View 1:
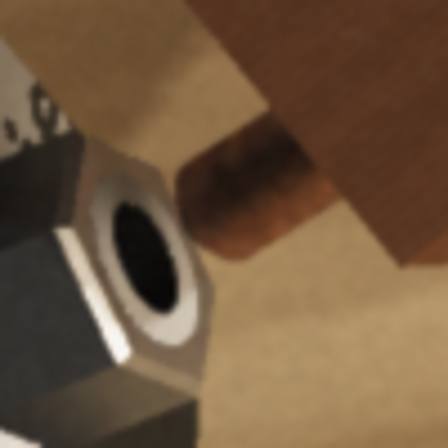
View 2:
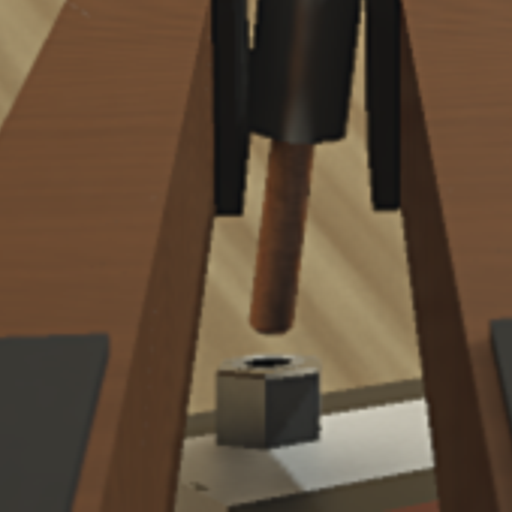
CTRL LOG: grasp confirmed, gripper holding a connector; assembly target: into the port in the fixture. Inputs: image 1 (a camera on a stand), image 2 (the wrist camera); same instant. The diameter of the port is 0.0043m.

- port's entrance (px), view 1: [144, 258]
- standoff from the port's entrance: 3 mm
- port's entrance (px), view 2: [268, 362]
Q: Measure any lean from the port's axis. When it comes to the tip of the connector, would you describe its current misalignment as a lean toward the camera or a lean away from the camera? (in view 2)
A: Away
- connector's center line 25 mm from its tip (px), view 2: [303, 51]
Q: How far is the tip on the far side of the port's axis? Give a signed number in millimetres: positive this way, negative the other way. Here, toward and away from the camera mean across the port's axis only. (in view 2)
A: -1
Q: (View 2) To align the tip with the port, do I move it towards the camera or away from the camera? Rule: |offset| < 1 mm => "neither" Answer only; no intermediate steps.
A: neither
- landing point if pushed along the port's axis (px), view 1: [136, 247]
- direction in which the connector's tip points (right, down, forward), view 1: [-0.69, 0.45, 0.57]
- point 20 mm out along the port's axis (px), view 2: [266, 133]
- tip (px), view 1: [204, 218]
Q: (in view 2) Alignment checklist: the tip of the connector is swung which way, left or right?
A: left
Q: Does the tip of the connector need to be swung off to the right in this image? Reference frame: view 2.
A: Yes.
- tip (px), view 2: [270, 330]
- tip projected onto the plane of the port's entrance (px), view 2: [270, 363]
